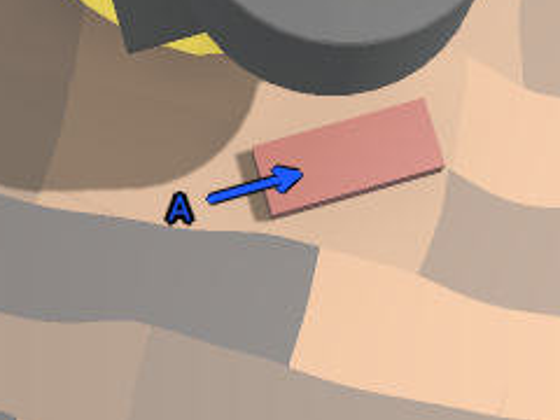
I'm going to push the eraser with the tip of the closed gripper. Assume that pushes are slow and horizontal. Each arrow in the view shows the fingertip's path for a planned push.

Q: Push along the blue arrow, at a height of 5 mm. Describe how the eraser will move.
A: It slides along with almost no turn.

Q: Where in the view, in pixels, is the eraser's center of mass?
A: [347, 159]

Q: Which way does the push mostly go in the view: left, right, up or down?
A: right

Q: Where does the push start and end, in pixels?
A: From [211, 199] to [296, 174]
